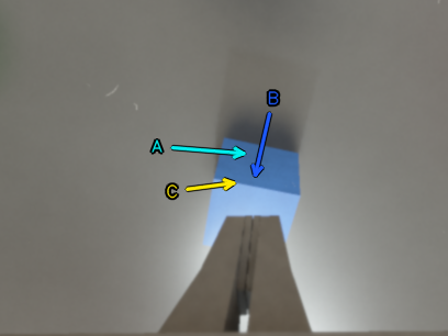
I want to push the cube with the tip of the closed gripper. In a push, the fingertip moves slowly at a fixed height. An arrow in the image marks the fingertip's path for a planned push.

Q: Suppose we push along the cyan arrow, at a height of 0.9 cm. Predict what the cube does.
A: It slides, and turns clockwise by about 35° (seen from above).
